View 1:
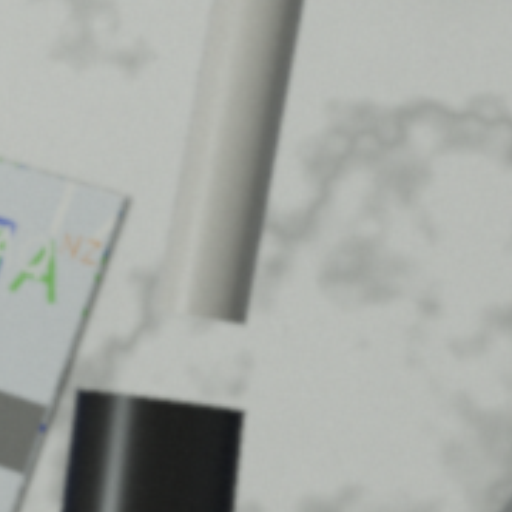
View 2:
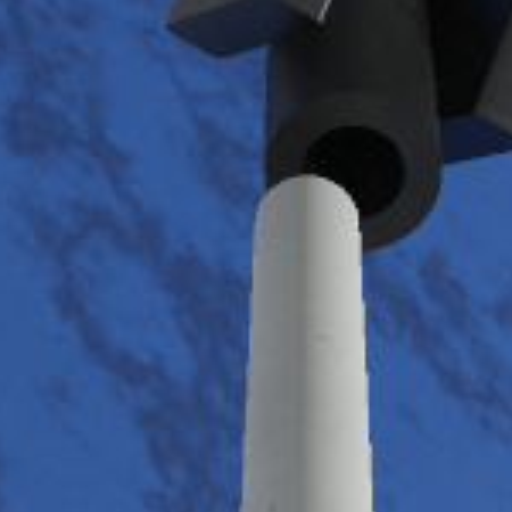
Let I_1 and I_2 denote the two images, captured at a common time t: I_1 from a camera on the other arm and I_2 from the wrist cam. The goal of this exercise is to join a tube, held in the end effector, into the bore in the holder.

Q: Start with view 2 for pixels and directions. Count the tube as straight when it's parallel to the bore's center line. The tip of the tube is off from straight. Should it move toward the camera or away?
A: toward

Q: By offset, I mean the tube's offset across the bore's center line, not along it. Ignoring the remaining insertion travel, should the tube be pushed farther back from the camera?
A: No.

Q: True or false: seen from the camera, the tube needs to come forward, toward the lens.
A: True

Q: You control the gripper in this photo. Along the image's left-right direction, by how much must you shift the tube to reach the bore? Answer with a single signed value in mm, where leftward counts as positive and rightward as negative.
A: -3.3 mm
